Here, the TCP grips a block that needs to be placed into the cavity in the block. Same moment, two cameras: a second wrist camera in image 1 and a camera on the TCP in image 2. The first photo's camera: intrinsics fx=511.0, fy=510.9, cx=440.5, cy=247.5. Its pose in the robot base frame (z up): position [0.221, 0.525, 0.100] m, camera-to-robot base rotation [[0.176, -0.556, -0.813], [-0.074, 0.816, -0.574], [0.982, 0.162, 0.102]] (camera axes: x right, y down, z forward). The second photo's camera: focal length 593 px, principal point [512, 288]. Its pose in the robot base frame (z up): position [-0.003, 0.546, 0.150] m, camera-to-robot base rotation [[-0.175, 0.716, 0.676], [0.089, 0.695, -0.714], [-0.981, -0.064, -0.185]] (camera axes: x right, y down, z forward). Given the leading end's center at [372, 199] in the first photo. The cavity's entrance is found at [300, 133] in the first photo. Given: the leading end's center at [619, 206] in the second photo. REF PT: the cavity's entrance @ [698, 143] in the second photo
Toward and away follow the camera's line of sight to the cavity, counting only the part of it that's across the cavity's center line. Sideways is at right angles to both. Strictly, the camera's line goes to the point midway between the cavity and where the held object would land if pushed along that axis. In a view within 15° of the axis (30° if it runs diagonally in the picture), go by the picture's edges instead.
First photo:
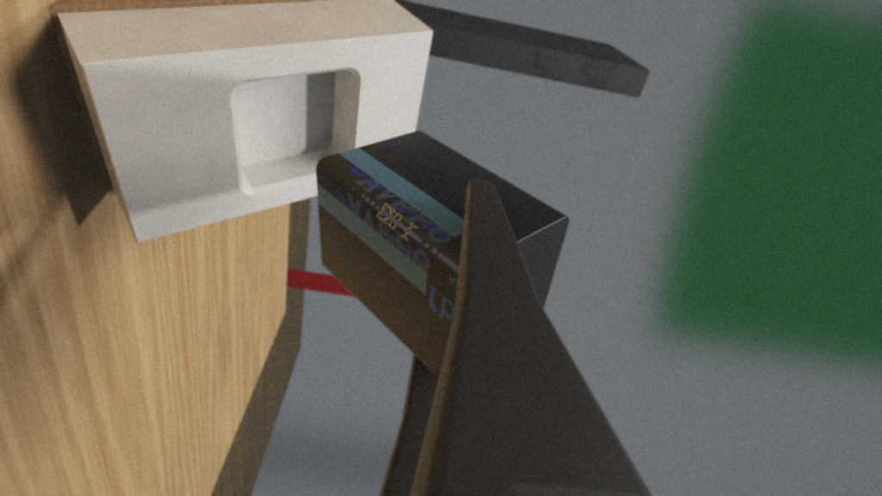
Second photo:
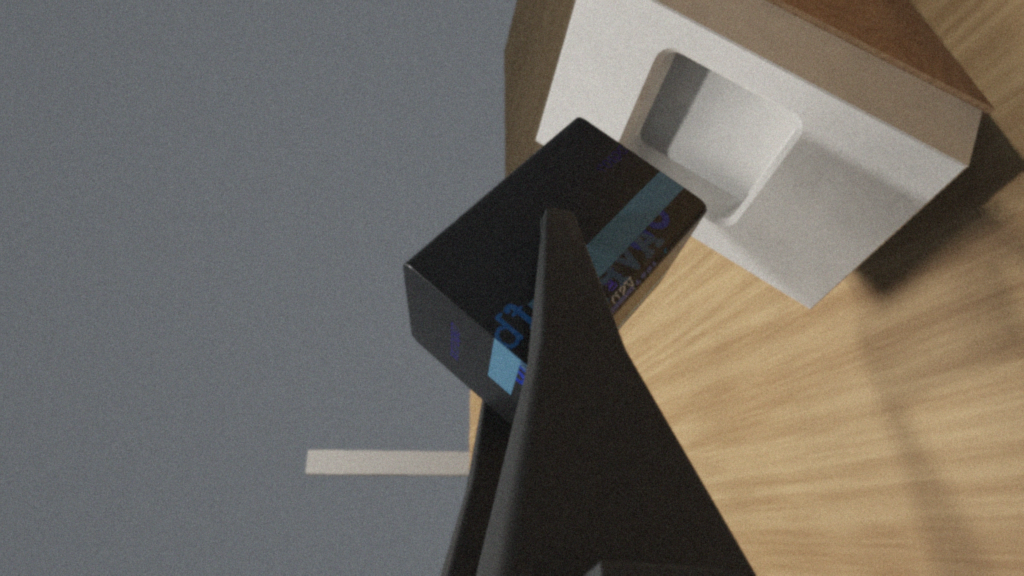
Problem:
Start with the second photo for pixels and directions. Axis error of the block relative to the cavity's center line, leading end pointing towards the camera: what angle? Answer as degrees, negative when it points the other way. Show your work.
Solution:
If it were straight, the block would be seen about 43° from end-on
It's seen about 53° from end-on
Its tail end leans 53 - 43 = 10° further from the camera, so its leading end points nearer to the camera
Final answer: +10

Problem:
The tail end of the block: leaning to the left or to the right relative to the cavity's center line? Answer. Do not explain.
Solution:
left

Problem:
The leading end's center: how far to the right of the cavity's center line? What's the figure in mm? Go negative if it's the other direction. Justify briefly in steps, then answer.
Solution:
Leading end at [619, 206], cavity at [698, 143]
Gap along the axis ≈ 43.4 mm
Pushed straight in, it lands at [681, 134]
Its miss has a component of 18.6 px to the left
Scale that way ≈ 3.16 px/mm
Offset = 18.6 / 3.16 = 5.9 mm
Final answer: -5.9

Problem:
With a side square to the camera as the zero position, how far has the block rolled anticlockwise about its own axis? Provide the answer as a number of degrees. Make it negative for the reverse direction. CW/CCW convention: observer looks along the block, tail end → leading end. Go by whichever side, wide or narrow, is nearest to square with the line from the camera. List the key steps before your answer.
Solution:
Across its leading end, its midline runs from [562, 165] to [681, 251]
Square to the camera, that would run from [566, 154] to [673, 259]
So it's rolled about 14° anticlockwise
Final answer: +14
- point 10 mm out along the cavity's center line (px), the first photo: [312, 148]
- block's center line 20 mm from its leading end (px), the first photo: [410, 227]
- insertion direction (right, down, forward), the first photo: [-0.57, -0.65, 0.51]
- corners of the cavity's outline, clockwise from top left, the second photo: [665, 49], [801, 123], [726, 225], [616, 159]
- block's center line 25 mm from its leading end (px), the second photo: [564, 262]
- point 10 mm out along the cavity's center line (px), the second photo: [685, 159]
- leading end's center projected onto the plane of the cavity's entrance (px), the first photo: [315, 130]

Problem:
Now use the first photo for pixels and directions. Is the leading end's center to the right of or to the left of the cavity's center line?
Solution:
right
